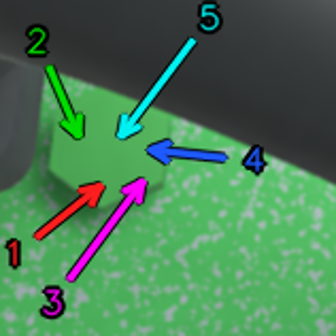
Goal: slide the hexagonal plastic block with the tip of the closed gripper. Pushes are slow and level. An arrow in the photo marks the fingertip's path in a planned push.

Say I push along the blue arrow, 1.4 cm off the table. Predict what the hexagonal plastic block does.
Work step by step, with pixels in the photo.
The push goes from (223, 157) to (150, 149).
In the photo, it goes mostly left.
The center of mass is at (111, 147).
The push's line passes through the center of mass.
Pushing left, through the center of mass, slides it with almost no turn.
Answer: It slides along with almost no turn.
